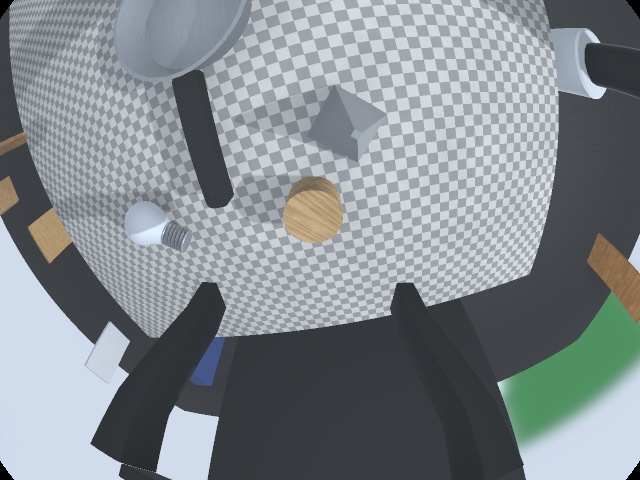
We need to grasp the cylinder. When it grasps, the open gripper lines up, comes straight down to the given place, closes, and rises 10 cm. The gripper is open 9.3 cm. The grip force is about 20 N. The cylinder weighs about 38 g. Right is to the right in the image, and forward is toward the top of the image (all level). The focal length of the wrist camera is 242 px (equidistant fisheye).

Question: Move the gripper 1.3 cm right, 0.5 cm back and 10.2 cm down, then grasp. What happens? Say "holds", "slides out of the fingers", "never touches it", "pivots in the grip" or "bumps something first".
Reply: holds
